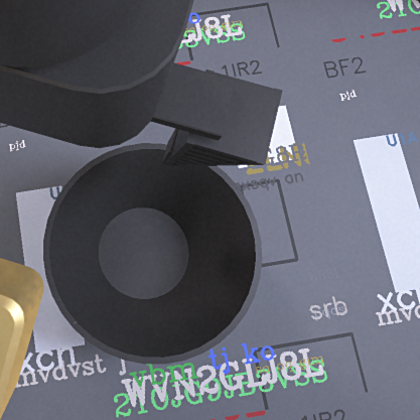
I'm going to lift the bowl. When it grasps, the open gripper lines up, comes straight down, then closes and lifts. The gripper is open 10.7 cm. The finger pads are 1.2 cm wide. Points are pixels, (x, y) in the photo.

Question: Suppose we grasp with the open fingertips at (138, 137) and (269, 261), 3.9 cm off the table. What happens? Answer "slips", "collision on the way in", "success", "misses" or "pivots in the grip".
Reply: slips
